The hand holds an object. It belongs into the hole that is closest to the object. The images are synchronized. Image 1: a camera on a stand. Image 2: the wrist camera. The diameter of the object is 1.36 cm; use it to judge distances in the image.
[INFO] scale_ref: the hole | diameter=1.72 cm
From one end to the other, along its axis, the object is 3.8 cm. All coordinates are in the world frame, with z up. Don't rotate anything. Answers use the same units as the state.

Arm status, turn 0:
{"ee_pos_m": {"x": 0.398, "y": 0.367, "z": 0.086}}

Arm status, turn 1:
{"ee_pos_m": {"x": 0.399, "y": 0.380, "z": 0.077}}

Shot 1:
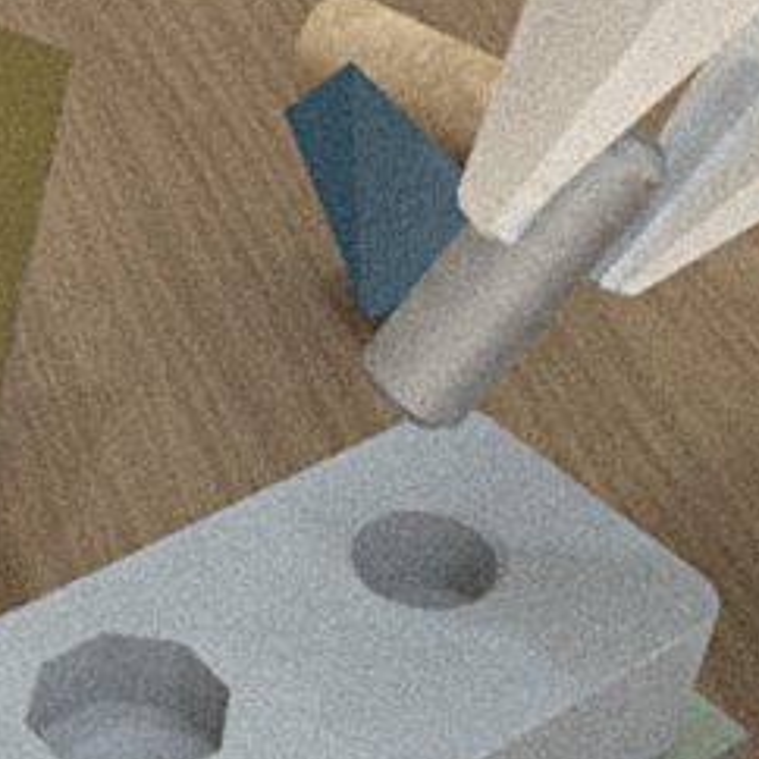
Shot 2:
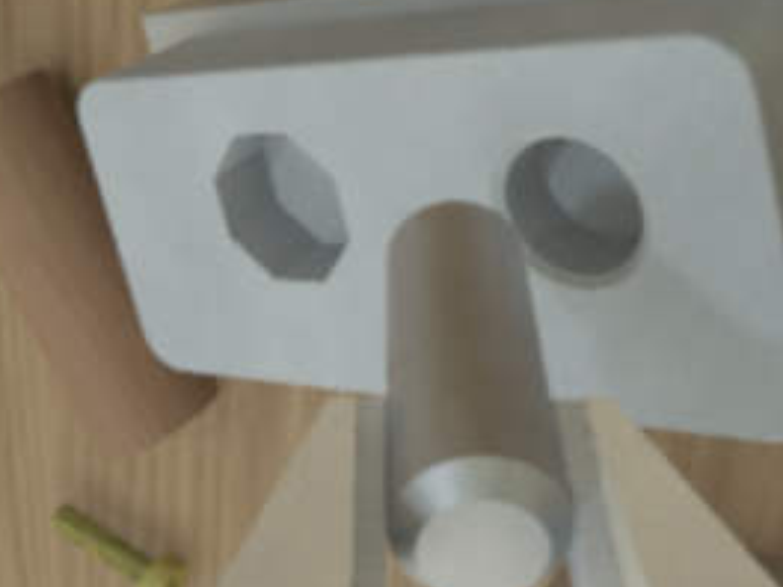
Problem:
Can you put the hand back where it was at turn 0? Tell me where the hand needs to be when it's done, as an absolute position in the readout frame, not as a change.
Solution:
{"x": 0.398, "y": 0.367, "z": 0.086}

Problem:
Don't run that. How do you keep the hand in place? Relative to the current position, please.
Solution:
{"x": 0.000, "y": 0.000, "z": 0.000}

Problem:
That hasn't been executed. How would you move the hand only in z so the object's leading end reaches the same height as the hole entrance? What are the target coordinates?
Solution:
{"x": 0.399, "y": 0.380, "z": 0.057}
